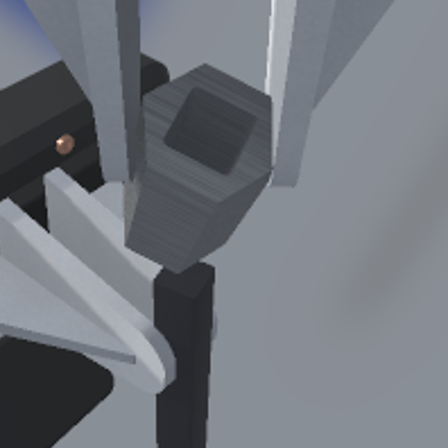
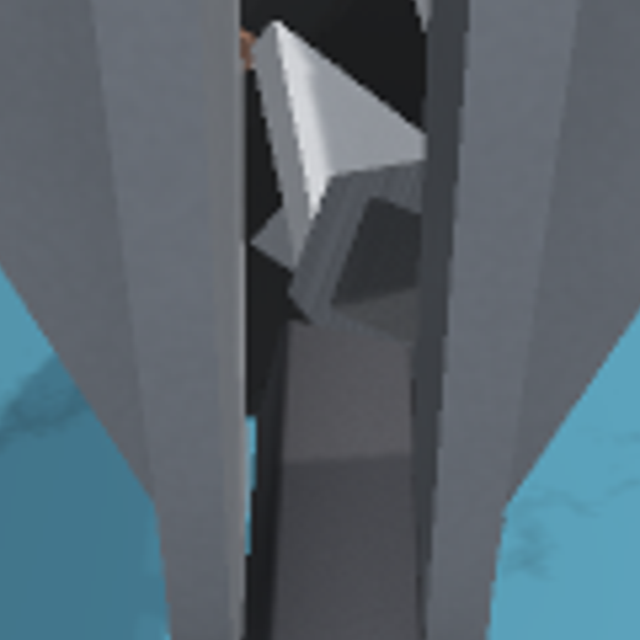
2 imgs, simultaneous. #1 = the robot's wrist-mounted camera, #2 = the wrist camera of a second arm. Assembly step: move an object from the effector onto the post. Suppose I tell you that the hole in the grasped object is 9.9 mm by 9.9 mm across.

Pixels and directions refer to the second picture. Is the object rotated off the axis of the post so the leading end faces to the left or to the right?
left

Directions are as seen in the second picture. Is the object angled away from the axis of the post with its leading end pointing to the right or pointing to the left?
left

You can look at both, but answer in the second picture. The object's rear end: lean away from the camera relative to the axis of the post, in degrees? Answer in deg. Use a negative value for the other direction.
26

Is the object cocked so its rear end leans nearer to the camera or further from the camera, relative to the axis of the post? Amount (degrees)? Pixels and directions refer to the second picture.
further, 26°

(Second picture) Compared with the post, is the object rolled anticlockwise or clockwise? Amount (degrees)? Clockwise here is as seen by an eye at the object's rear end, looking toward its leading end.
anticlockwise, 4°

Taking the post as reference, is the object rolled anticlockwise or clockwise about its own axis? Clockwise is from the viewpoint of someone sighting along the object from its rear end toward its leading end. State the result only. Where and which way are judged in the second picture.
anticlockwise

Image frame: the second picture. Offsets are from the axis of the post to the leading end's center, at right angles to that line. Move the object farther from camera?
No

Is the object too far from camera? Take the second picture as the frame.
Yes

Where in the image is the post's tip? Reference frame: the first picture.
[184, 274]

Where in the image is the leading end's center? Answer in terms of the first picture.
[173, 218]

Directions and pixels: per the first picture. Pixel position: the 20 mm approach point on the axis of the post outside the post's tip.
[185, 197]

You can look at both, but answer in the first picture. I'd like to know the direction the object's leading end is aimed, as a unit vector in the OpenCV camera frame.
[-0.18, 0.39, 0.90]

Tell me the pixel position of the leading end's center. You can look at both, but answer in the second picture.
[403, 275]

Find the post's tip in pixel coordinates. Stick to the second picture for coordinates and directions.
[334, 388]

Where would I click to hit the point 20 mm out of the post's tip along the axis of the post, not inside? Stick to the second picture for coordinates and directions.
[336, 252]

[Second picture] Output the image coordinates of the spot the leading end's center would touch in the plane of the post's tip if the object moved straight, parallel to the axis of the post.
[409, 412]

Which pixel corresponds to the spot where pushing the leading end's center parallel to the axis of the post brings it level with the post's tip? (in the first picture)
[173, 295]

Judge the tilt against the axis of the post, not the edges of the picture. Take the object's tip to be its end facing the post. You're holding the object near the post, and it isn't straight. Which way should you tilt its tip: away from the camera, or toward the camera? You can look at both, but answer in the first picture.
toward

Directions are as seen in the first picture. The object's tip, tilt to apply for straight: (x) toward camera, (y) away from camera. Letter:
x

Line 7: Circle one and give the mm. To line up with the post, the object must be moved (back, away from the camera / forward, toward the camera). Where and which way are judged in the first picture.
Back, away from the camera, 5.4 mm
